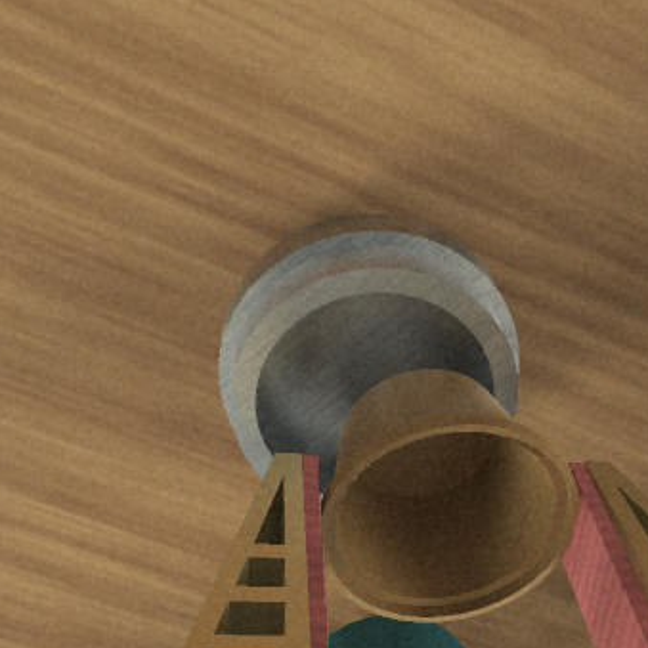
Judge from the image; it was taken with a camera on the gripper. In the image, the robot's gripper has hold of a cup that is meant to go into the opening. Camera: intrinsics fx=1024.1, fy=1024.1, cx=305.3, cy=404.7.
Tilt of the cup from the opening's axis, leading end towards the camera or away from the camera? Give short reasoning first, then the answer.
If it were straight, the cup would be seen about 32° from end-on
It's seen about 39° from end-on
Its back end leans 39 - 32 = 7° away from the camera, so its leading end points towards the camera
Final answer: towards

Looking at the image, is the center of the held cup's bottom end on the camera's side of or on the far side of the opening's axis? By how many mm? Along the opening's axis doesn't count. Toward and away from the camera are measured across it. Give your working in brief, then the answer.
Leading end at [420, 436], opening at [374, 403]
Gap along the axis ≈ 1.7 mm
Pushed straight in, it lands at [419, 430]
Its miss has a component of 35.6 px away from the camera
Scale that way ≈ 6.13 px/mm
Offset = 35.6 / 6.13 = 5.8 mm
Final answer: 5.8 mm to the far side

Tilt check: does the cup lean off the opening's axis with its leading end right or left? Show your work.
Leading end at [420, 436]
10 mm back along its center line: [434, 482]
If it were straight, that would be at [430, 474]
The difference has a component of 2.5 px right
At about 7.58 px/mm, that's 2.5 / 7.58 = 0.3 mm
Its back end leans asin(0.3 / 10) = 2° that way, so its leading end points left
Final answer: left

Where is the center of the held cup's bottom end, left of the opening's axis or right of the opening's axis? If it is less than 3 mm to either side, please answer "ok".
right

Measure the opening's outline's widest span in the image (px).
239

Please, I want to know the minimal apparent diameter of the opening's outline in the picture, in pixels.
207

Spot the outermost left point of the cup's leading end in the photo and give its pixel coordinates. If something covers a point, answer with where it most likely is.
[341, 455]

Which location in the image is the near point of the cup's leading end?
[407, 371]

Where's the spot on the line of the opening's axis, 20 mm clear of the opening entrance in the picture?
[389, 481]

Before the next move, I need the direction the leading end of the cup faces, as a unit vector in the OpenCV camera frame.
[-0.09, -0.58, 0.81]

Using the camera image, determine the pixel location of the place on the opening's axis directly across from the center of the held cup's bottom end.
[375, 409]
